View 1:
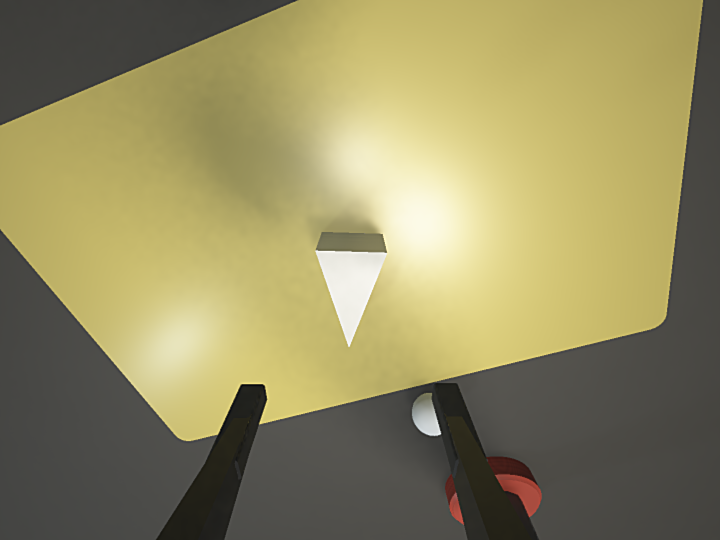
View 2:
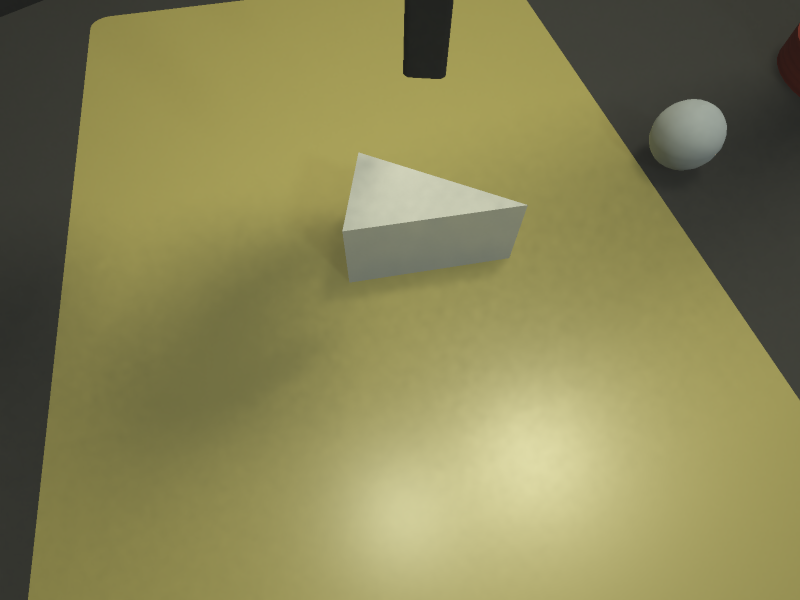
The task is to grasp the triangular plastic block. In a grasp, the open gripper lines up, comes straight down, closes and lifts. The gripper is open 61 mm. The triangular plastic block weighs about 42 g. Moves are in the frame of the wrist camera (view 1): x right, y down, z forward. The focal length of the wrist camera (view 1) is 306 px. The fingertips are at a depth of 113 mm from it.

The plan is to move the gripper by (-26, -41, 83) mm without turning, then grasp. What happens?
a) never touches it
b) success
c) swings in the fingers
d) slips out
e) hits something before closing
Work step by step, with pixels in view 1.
Open fingertips: (265, 276) and (361, 276)
Their height above the table: 18 mm
Way in: a finger hits the triangular plastic block at (363, 293).
Answer: e

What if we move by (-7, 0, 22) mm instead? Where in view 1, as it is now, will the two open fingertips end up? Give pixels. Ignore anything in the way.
(266, 371) and (405, 371)

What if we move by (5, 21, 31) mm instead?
(296, 410) and (426, 409)

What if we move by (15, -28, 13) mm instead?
(313, 310) and (461, 310)

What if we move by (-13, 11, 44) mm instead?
(266, 378) and (386, 378)
